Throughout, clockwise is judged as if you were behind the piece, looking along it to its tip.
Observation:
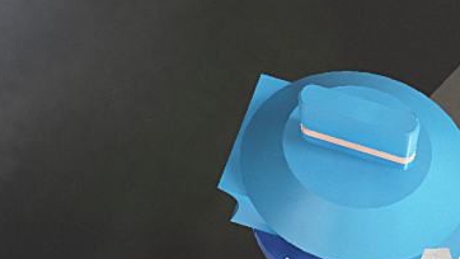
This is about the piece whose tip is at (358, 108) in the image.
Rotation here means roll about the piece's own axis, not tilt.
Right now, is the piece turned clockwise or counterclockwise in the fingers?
Clockwise
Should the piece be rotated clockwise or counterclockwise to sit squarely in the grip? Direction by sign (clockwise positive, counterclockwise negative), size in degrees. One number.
-19
